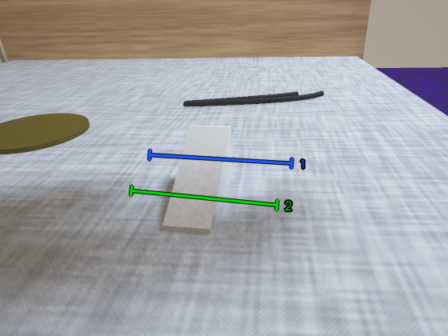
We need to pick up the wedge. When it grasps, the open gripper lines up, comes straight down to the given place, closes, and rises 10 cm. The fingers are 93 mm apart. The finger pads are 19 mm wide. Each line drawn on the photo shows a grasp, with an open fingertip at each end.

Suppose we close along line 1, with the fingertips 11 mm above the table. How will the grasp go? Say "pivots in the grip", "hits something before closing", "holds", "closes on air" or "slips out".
holds
